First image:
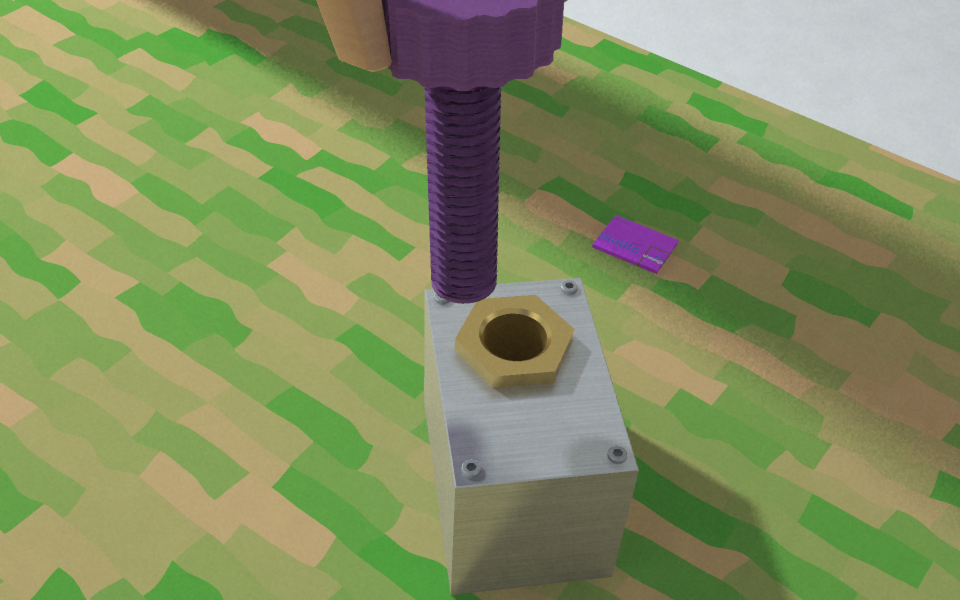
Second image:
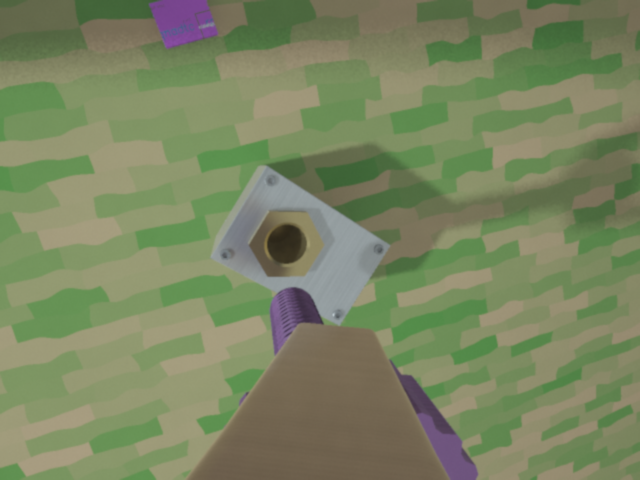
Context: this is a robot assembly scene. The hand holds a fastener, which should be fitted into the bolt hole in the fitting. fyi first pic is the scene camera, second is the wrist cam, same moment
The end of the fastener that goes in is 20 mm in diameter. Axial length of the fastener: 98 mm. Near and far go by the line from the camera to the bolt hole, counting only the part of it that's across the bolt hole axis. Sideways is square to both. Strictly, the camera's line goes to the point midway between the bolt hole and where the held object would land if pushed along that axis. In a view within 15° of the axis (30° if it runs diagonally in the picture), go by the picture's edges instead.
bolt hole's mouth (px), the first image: (515, 334)
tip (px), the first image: (464, 282)
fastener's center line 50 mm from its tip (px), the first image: (463, 141)
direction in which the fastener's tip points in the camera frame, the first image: [-0.01, 0.72, 0.69]
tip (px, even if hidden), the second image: (292, 307)
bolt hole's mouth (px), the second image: (287, 244)
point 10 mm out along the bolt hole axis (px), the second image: (290, 249)
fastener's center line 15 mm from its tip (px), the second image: (296, 322)
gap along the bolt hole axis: 33.7 mm
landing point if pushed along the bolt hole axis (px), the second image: (282, 283)
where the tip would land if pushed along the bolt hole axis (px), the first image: (460, 358)
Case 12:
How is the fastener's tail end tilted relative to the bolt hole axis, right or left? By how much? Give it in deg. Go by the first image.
left, 2.1°
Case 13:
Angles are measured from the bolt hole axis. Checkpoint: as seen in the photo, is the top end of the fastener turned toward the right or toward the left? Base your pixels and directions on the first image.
left
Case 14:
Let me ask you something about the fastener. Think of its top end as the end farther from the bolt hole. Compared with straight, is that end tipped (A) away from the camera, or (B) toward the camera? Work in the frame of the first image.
A
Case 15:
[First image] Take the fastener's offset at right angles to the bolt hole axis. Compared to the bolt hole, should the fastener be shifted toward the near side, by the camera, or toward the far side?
Toward the far side, 12.1 mm.
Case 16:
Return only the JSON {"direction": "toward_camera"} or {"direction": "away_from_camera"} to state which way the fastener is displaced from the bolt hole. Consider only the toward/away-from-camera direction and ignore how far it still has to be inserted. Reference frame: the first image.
{"direction": "toward_camera"}
